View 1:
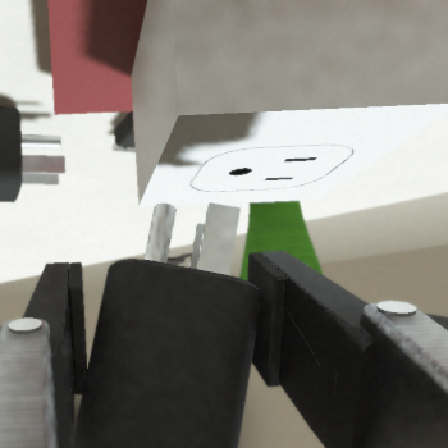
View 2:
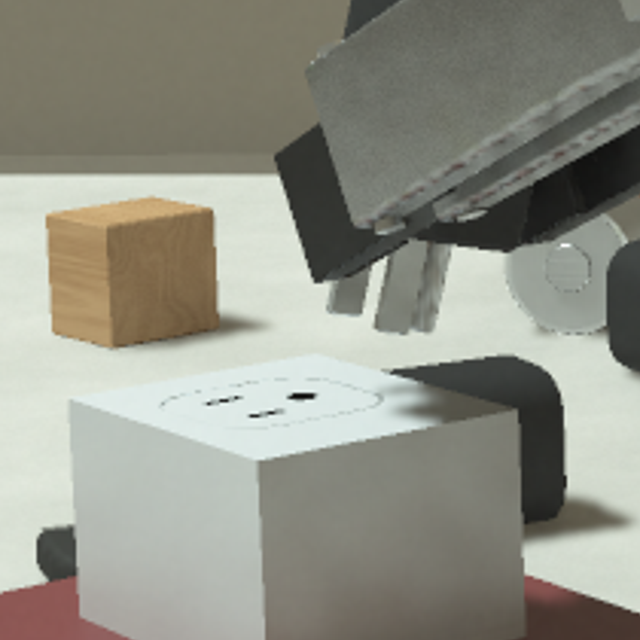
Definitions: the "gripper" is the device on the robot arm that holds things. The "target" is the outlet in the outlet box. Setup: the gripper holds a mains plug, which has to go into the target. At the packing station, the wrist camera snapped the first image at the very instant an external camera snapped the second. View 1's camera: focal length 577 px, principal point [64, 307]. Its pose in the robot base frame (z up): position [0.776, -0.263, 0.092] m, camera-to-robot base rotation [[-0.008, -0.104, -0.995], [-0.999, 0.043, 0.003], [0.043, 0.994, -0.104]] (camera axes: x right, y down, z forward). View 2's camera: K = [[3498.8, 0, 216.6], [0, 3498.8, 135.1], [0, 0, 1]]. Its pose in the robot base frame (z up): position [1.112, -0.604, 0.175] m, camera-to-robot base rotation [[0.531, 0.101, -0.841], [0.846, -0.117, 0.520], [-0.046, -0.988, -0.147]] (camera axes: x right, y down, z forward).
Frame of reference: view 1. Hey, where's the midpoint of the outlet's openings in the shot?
[266, 170]
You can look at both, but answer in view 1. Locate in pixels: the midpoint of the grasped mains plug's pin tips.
[193, 211]
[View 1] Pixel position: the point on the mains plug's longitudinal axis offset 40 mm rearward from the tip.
[158, 398]
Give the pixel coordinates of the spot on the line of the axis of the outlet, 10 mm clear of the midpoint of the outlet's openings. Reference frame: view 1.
[269, 213]
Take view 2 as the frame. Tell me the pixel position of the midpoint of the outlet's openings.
[271, 402]
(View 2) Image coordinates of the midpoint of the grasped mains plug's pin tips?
[391, 327]
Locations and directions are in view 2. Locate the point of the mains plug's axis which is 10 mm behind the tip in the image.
[404, 266]
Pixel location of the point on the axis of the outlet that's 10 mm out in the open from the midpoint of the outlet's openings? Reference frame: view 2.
[268, 341]
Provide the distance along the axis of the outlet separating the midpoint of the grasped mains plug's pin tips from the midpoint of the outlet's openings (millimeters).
11 mm
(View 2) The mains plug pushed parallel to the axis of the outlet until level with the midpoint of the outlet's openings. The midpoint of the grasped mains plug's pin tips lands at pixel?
[393, 391]
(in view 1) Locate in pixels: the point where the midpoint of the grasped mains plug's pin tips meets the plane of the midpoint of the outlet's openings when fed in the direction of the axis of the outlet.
[190, 162]
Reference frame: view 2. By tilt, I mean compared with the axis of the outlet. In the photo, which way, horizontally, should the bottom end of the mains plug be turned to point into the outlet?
Right
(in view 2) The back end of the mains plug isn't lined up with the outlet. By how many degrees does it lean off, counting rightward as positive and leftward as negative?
+14°
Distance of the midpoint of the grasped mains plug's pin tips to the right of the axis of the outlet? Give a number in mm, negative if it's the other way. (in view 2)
20
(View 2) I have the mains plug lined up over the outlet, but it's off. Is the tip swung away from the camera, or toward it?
Toward the camera.
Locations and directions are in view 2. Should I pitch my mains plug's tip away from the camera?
Yes.
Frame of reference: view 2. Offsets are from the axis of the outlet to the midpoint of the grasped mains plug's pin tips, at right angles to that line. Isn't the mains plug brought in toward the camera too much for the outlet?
No
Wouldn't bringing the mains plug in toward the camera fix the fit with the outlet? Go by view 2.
Yes
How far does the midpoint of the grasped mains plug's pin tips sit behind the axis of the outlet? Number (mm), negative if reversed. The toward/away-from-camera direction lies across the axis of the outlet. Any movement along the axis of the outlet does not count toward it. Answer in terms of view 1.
-12
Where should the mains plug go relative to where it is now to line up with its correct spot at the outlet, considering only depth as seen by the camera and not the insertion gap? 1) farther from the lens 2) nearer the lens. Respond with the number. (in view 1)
1
